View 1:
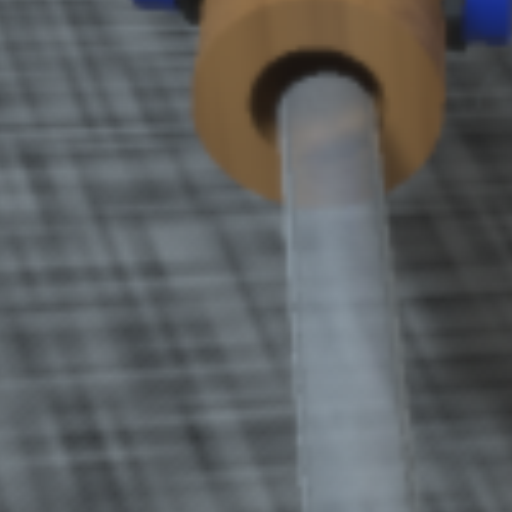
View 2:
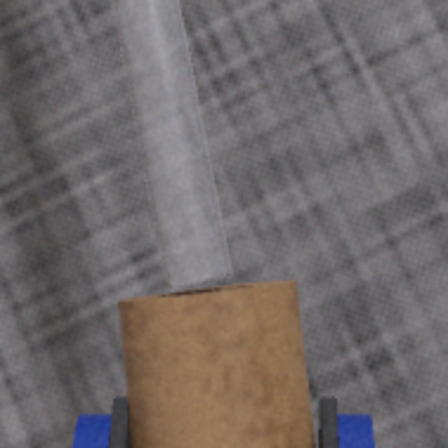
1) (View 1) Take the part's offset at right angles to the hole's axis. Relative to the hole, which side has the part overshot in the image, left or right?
Right

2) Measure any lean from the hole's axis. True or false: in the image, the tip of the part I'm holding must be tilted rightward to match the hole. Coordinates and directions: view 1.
True

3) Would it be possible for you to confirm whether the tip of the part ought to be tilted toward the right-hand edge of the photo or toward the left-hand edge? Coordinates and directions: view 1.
It ought to be tilted toward the right-hand edge.

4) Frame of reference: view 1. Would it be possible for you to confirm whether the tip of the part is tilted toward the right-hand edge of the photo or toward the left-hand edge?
It is tilted toward the left-hand edge.
